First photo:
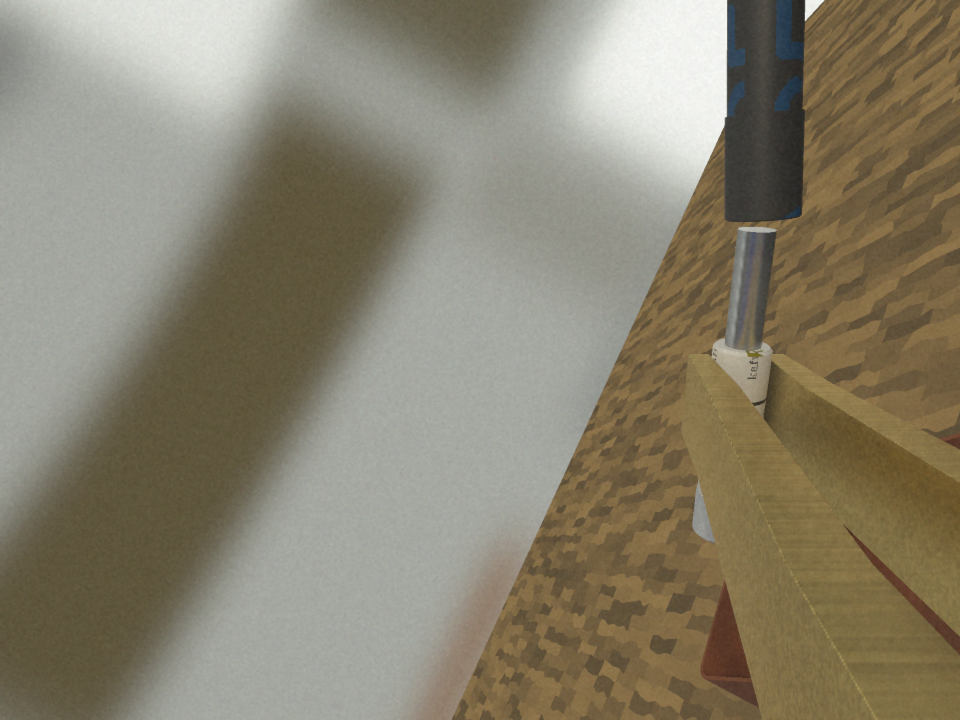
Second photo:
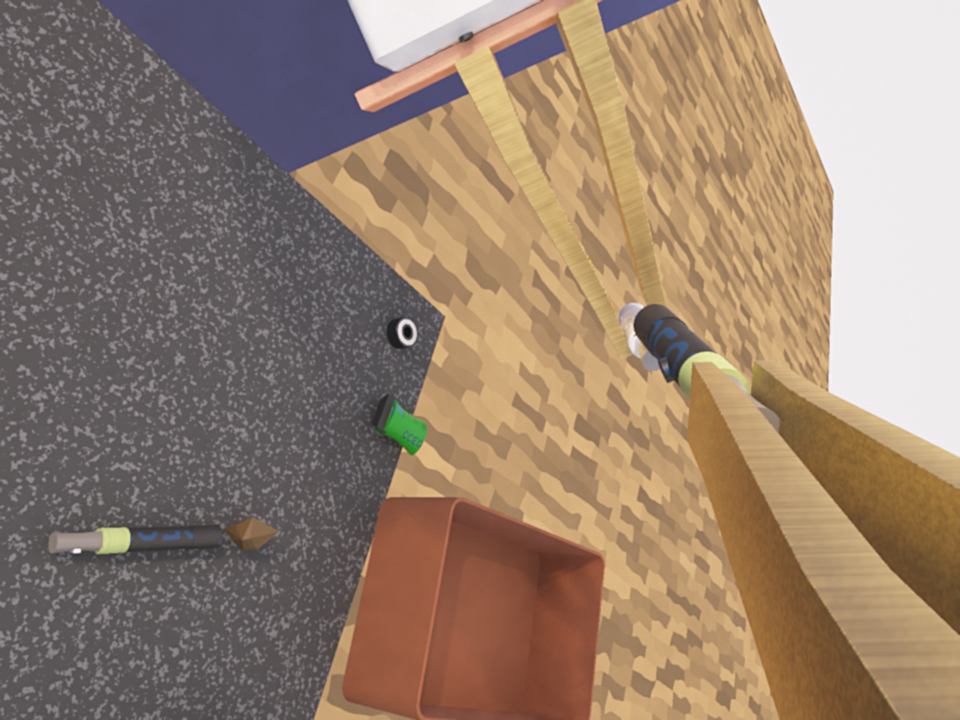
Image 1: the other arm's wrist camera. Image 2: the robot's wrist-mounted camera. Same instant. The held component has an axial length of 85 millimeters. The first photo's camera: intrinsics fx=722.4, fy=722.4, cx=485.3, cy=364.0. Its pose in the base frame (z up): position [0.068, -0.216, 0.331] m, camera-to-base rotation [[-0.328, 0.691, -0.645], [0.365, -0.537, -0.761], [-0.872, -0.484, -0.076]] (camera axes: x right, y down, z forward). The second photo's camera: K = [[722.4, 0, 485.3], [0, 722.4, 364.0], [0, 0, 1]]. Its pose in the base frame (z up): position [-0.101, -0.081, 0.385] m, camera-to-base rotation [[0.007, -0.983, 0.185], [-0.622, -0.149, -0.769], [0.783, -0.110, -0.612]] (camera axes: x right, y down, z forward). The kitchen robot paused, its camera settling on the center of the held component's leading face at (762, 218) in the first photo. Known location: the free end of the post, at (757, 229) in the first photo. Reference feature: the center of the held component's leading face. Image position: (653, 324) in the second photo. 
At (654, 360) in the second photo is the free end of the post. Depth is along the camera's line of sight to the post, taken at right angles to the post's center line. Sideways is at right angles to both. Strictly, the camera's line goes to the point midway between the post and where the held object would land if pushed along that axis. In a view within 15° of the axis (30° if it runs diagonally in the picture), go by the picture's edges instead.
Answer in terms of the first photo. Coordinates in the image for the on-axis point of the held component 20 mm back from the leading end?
(764, 97)
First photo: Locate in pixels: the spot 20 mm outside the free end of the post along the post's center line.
(770, 120)
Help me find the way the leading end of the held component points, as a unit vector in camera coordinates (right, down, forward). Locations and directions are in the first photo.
[0.09, 0.96, 0.26]
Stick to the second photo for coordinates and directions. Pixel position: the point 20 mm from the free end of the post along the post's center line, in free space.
(662, 378)
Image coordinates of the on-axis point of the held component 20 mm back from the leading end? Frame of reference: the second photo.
(670, 341)
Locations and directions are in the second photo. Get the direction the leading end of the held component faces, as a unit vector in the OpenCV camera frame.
[-0.01, -0.30, 0.96]
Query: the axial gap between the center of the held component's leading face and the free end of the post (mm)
3.8 mm
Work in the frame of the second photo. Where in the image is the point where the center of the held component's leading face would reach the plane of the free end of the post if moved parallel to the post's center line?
(652, 321)
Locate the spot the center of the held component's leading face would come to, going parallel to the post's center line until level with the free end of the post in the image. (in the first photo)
(759, 239)
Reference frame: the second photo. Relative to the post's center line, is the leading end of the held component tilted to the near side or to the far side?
near side
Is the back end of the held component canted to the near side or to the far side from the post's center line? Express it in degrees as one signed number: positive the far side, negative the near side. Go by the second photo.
+4.7
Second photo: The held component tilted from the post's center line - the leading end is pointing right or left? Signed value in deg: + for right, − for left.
-4.4
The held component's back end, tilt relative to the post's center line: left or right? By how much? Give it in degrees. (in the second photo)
right, 4.4 degrees
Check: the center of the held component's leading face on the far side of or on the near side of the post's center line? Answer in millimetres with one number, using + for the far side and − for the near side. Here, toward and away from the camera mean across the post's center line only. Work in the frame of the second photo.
-11.4
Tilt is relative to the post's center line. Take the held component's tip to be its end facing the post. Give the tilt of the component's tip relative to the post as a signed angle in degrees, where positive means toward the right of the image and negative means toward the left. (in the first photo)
+6.1°
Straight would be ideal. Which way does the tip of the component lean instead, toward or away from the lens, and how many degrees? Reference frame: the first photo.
Toward the lens, 2.1°
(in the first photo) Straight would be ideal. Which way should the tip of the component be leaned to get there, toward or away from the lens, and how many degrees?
Away from the lens, 2.1°
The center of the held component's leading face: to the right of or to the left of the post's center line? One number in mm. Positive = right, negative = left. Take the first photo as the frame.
+0.7
